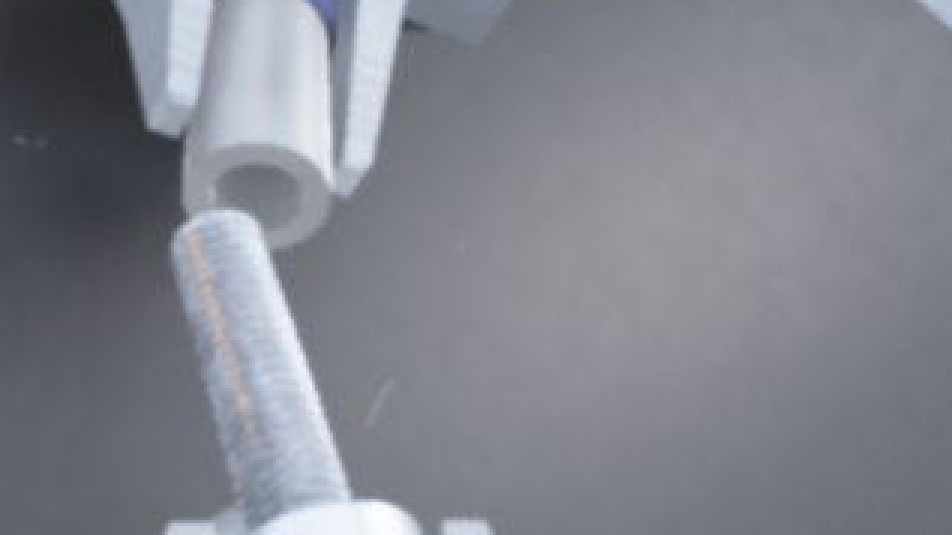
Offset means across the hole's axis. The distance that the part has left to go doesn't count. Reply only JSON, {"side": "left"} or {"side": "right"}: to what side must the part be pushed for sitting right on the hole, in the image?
{"side": "right"}

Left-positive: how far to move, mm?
-5.2 mm

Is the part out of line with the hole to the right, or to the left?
left

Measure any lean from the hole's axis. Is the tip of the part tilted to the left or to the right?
The tip is tilted to the left.

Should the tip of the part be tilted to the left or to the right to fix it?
The tip should be tilted to the right.

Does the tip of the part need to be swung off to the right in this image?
Yes.

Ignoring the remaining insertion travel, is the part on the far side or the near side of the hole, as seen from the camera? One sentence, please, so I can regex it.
It is on the near side.

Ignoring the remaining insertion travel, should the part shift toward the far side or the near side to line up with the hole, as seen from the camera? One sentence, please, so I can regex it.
It should shift toward the far side.
